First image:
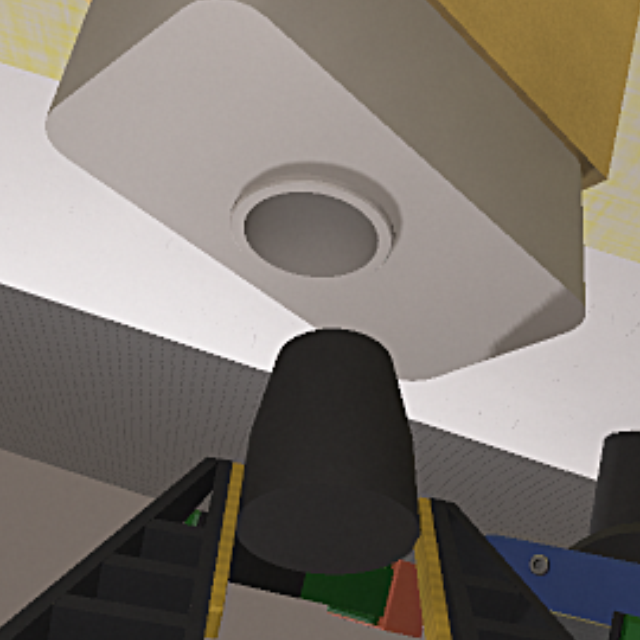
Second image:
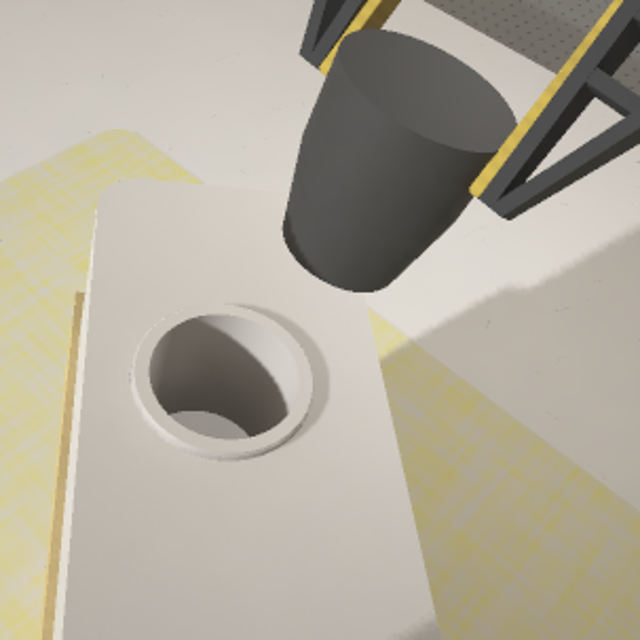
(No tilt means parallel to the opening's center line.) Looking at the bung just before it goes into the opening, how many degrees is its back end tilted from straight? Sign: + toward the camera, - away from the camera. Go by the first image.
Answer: +7.0°
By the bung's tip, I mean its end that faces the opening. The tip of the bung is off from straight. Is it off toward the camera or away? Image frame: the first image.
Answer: away
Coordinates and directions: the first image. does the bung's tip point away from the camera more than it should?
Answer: yes
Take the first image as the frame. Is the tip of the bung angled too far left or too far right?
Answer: Too far left
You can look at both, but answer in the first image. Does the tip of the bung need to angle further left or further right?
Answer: Further right
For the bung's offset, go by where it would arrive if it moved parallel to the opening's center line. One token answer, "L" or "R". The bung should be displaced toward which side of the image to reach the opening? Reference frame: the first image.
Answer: L
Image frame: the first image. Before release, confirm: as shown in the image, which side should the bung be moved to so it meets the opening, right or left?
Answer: Left
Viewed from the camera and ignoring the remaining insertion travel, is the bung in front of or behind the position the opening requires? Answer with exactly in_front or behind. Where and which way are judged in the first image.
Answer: in_front
